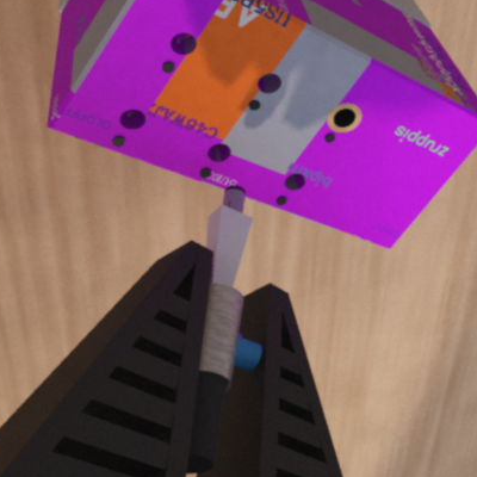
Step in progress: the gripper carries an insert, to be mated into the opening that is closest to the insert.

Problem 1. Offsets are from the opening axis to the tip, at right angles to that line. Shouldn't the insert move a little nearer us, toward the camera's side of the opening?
Yes
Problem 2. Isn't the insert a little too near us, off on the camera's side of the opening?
No
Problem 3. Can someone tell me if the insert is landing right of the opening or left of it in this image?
It's landing right of it.
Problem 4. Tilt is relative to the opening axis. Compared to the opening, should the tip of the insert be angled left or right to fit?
Left.
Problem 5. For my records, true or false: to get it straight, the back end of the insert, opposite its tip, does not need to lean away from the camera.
True
